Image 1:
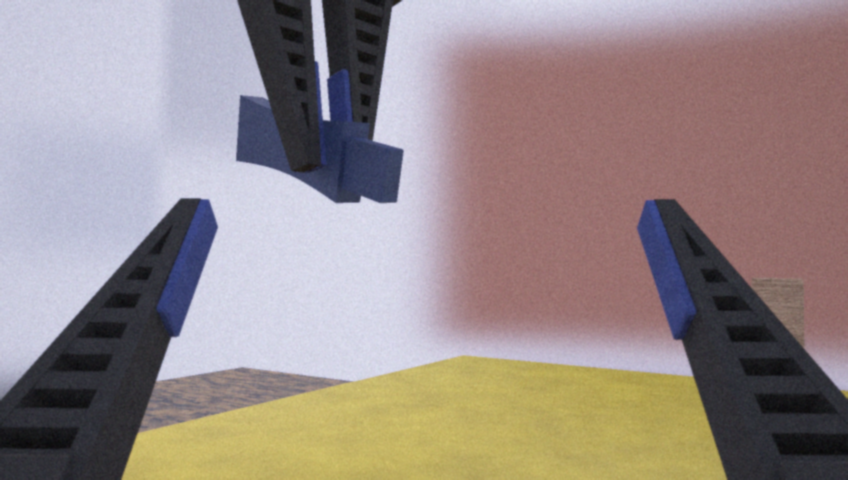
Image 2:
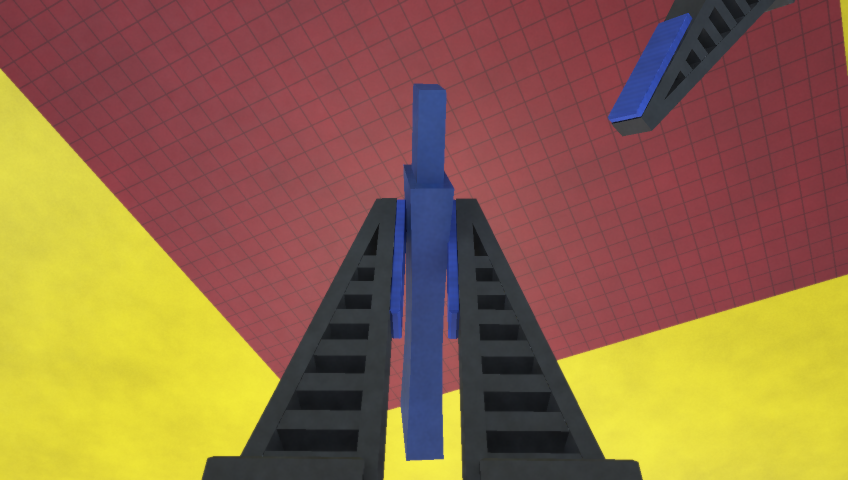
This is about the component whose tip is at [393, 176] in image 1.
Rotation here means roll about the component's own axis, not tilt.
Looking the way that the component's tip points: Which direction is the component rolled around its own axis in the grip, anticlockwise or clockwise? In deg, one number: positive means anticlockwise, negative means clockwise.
-6.2

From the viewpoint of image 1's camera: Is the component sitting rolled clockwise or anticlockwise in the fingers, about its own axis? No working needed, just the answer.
anticlockwise

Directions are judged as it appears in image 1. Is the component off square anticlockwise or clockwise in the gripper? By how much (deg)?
anticlockwise, 6.2°
